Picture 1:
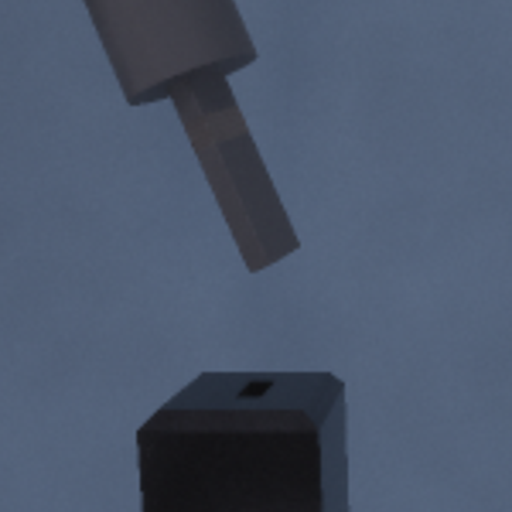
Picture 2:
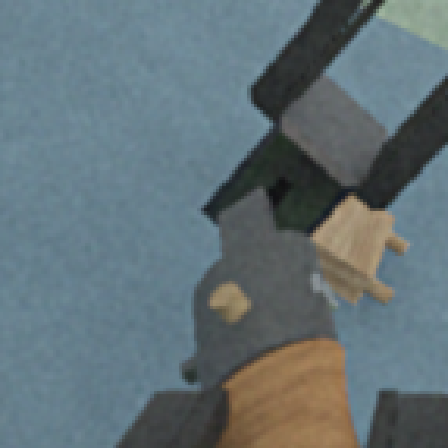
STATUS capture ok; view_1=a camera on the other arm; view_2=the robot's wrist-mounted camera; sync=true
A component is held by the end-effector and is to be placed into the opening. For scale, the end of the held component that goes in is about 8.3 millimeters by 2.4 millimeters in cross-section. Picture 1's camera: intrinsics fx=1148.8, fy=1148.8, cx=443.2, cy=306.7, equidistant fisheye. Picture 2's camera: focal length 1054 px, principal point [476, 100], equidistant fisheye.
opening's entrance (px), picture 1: [254, 388]
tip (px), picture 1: [276, 260]
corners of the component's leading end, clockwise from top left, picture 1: [250, 274], [282, 254], [301, 246], [270, 265]
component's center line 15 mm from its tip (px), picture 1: [212, 118]
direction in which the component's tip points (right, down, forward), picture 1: [0.40, 0.90, 0.15]
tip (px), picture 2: [243, 206]
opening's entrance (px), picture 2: [272, 199]
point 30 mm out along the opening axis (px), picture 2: [220, 265]
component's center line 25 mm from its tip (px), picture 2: [257, 303]
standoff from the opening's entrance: 12.8 mm
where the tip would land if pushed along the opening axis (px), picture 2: [264, 182]
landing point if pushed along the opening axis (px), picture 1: [280, 391]
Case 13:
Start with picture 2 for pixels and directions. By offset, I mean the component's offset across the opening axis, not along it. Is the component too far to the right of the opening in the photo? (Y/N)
N
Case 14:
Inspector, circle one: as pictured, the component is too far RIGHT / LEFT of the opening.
Left
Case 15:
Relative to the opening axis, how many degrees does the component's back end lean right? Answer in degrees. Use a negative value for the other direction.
18
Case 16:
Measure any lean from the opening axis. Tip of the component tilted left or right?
Left
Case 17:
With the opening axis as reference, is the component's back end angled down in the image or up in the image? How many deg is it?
13 degrees down
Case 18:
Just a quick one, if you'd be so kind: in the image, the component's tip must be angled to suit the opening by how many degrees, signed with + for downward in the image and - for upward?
+13°
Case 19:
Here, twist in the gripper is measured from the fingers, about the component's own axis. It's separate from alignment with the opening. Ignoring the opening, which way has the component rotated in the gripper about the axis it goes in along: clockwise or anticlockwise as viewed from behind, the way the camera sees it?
anticlockwise
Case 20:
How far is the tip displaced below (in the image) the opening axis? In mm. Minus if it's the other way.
-2.8
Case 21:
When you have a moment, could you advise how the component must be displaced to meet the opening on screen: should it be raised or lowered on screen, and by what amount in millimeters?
Lowered, 2.8 mm
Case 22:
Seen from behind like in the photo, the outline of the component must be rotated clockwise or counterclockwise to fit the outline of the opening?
counterclockwise
